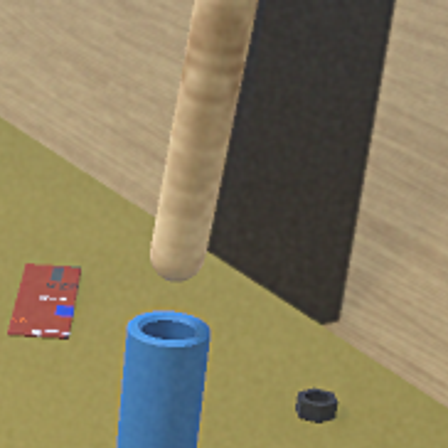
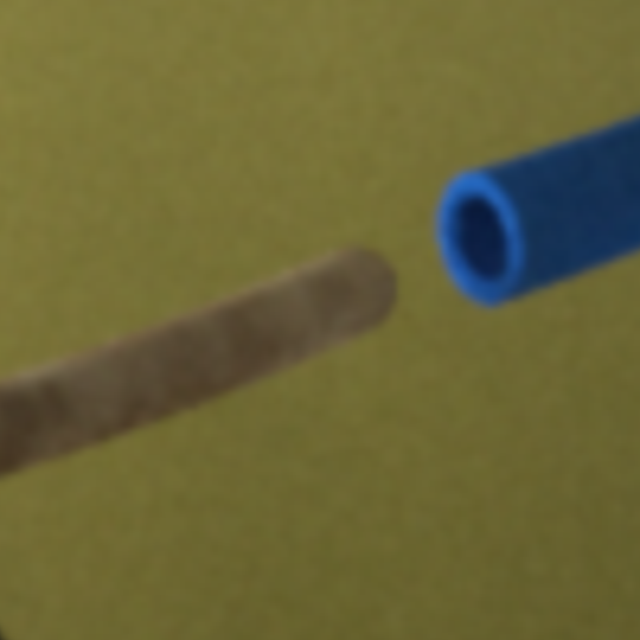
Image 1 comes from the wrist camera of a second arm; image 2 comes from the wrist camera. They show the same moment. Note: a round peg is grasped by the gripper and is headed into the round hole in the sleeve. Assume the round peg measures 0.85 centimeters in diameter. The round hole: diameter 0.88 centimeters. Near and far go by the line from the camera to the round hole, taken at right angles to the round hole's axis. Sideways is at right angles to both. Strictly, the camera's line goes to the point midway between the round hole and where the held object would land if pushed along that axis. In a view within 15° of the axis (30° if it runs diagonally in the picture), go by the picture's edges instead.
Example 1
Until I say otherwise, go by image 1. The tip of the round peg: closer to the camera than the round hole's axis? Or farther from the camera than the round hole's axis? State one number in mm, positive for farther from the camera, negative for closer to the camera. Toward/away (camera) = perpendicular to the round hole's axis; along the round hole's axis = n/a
-1.7
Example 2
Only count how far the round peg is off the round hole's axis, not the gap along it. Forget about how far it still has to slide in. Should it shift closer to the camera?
No
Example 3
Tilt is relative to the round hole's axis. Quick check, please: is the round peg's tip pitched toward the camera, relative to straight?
No
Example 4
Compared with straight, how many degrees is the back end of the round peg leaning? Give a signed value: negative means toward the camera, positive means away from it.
-8.6°
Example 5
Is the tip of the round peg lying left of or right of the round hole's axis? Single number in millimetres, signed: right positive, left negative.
-0.2
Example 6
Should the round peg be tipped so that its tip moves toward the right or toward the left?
Its tip should move toward the right.
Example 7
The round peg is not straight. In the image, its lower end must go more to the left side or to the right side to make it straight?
right
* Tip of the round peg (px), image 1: (173, 277)
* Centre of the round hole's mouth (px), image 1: (169, 327)
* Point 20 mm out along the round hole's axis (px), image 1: (182, 204)
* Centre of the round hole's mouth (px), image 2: (476, 240)
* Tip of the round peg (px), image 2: (390, 274)
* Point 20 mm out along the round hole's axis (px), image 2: (292, 296)
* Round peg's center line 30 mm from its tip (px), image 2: (88, 398)
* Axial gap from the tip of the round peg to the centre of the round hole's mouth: 9.0 mm
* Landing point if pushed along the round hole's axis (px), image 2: (469, 249)
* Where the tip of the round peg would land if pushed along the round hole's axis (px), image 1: (167, 331)
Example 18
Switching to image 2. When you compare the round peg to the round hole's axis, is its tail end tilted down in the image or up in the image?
Down
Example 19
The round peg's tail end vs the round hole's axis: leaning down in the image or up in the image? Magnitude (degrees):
Down, 7.6°
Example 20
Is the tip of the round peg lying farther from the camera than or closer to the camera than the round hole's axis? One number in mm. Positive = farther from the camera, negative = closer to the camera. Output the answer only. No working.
1.6
